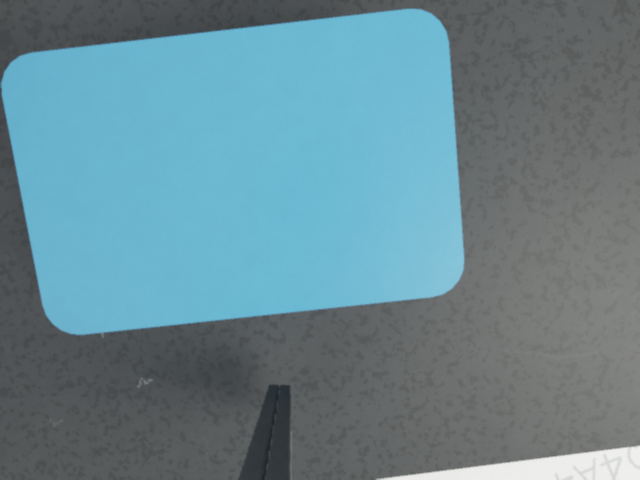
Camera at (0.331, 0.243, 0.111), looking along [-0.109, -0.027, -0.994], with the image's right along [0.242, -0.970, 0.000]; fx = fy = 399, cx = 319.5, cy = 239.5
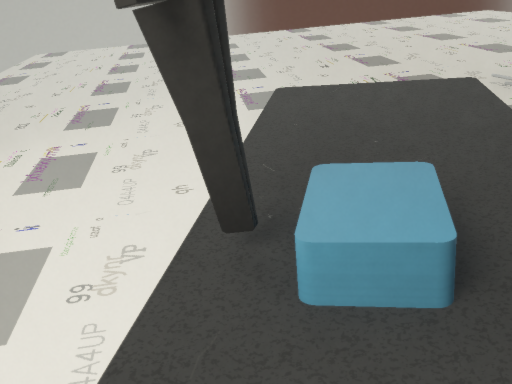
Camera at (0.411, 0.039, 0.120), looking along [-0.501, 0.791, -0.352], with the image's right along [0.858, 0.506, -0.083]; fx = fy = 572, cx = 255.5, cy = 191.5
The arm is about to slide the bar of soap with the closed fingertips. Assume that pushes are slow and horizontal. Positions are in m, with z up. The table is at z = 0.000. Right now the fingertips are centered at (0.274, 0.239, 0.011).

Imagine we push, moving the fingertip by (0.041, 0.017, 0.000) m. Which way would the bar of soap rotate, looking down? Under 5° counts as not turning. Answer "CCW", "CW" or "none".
none

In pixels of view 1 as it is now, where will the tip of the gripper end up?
(254, 245)

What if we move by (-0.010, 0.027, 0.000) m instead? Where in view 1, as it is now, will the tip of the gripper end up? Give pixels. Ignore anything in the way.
(173, 418)

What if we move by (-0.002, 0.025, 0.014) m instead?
(165, 424)
